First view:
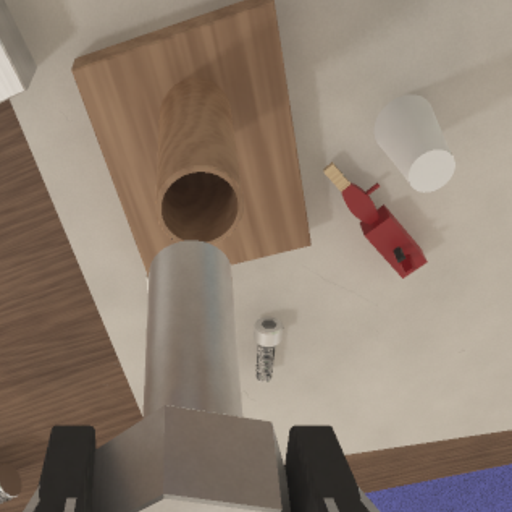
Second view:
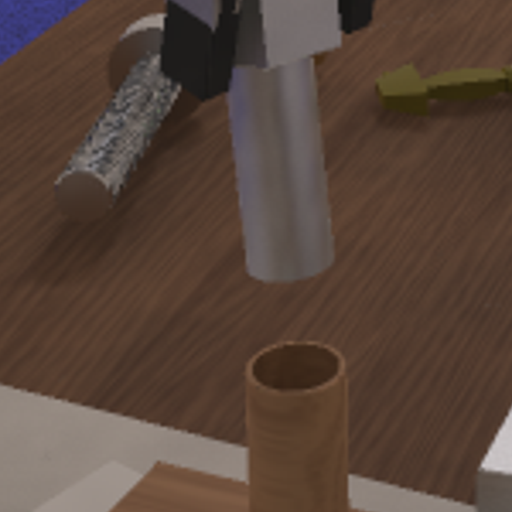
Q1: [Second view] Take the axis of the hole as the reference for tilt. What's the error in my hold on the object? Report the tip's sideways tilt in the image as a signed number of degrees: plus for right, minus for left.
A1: 5°
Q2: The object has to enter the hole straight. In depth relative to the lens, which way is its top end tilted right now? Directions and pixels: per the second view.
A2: Away from the lens
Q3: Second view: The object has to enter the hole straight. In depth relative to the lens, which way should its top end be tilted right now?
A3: Toward the lens
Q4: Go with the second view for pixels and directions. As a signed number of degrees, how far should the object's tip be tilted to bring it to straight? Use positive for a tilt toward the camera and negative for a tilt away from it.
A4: -5°
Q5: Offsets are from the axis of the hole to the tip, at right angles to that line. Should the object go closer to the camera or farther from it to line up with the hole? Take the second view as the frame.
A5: Closer
